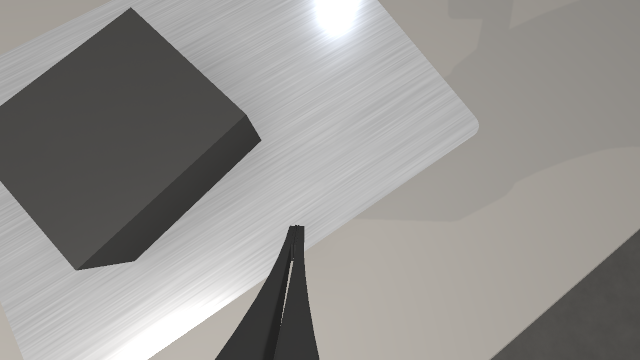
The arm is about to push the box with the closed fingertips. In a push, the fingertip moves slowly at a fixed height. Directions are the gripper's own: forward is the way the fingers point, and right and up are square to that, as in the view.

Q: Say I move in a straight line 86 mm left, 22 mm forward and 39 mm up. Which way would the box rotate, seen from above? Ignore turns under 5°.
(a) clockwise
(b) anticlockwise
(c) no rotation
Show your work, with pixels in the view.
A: The push goes from [297, 231] to [146, 145].
In the view, it goes mostly left.
The center of mass is at [132, 138]. Projected to the push's height, it's at [144, 144].
The push's line passes through the center of mass.
Pushing left, through the center of mass, slides it with almost no turn.
Answer: c

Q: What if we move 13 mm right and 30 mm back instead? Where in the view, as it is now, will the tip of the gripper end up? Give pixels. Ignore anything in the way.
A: [323, 269]
